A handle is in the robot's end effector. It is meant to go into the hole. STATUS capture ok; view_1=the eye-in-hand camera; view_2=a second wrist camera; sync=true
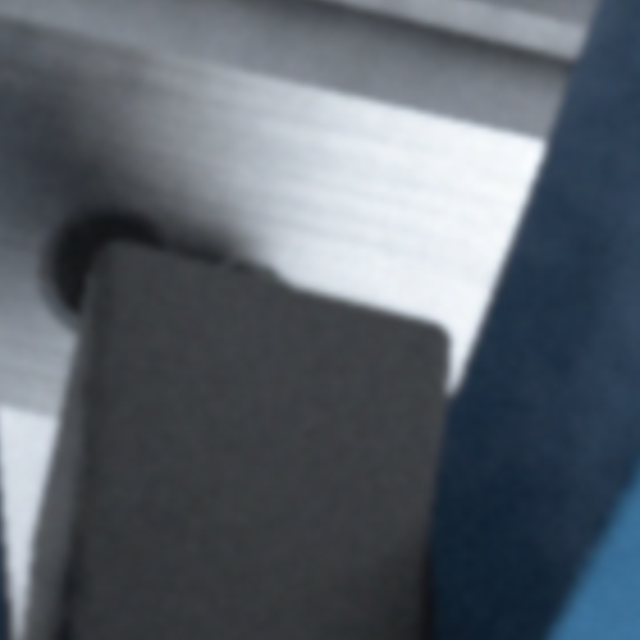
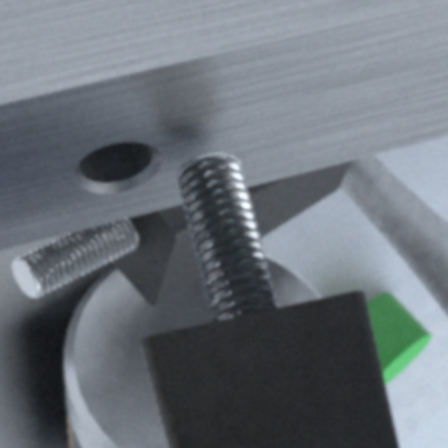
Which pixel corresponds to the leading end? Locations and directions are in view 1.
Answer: (247, 309)
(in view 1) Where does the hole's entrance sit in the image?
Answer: (109, 275)
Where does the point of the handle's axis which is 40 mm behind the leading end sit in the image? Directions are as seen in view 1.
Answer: (226, 569)
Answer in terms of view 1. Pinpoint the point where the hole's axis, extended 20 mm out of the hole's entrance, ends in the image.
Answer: (107, 384)
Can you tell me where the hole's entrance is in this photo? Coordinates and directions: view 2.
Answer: (118, 168)
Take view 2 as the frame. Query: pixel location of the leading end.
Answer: (208, 169)
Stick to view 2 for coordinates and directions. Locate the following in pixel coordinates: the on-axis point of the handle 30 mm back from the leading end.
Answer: (268, 406)
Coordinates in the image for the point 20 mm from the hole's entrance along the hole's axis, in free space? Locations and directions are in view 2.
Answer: (163, 317)
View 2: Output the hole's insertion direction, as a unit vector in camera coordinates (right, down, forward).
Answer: [-0.31, -0.92, 0.25]
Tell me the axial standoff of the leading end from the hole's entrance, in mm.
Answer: 4 mm
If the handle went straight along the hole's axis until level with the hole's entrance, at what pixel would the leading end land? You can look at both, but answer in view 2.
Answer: (199, 142)
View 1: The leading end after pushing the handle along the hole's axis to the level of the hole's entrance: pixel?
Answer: (245, 289)
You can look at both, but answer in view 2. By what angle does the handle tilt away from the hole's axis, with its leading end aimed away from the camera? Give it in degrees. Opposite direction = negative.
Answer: -2
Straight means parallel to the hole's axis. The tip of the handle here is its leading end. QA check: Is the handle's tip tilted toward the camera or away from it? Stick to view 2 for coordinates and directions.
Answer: The tip is tilted 2° toward the camera.
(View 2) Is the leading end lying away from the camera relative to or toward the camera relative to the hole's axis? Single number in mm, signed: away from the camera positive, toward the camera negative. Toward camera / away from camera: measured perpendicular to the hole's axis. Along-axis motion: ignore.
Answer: -1
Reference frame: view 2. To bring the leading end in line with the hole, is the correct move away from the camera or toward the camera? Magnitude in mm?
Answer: Away, 1 mm
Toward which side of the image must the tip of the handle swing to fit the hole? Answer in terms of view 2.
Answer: Left
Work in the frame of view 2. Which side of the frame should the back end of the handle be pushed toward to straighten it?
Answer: Right
